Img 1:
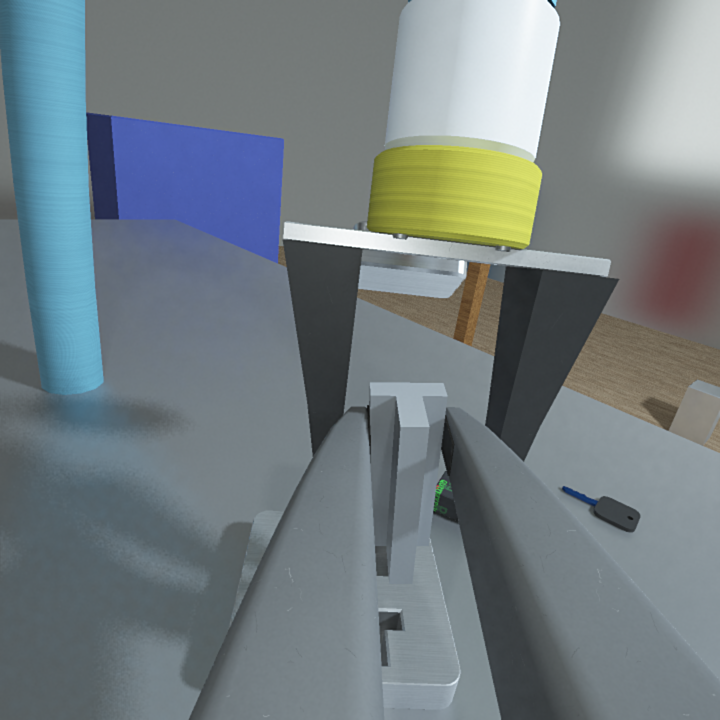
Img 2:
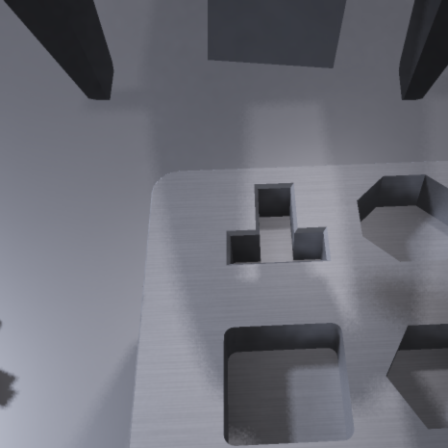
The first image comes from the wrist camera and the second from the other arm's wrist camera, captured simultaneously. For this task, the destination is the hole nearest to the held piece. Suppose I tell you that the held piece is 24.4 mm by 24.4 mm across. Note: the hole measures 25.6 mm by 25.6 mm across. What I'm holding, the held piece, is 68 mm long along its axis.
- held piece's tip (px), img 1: (397, 555)
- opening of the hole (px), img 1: (374, 635)
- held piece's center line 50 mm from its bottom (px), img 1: (406, 450)
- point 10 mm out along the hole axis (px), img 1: (378, 619)
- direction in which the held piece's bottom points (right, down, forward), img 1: [-0.02, 0.88, 0.48]
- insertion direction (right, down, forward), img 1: [-0.12, 0.91, 0.40]
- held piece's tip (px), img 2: (269, 30)
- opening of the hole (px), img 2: (276, 221)
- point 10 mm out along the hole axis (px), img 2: (276, 198)
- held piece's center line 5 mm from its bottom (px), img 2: (271, 7)
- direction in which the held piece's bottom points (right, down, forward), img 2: [-0.09, 0.63, 0.77]
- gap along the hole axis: 54.8 mm
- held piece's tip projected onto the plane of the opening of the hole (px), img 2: (272, 200)
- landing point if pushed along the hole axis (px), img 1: (378, 652)
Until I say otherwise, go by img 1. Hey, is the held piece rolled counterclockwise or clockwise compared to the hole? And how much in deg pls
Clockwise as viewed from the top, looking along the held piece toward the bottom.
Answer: clockwise, 1°
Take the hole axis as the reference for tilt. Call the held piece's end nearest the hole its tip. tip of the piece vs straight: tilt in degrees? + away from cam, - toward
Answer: +6°
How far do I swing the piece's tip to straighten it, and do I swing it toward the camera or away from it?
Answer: 6°, toward the camera
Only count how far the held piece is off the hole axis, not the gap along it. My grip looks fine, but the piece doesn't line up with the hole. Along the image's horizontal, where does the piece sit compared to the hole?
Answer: To the right of it.
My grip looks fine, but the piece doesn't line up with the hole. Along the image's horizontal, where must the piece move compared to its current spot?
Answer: To the left of it.
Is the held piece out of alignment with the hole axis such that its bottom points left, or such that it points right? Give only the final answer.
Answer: right
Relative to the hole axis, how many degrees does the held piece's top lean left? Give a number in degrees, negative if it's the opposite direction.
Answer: 5
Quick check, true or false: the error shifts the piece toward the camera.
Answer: True
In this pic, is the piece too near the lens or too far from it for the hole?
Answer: Too near
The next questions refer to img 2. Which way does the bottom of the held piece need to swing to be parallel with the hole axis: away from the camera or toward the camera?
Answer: away
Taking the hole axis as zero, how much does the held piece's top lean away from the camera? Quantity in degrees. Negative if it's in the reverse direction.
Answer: 5
